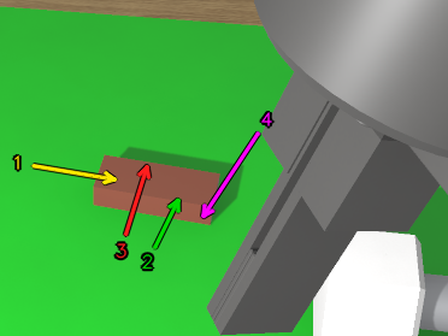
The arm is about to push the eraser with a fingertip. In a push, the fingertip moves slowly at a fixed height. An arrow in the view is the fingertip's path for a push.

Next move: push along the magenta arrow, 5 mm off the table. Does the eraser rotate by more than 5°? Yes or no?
Yes
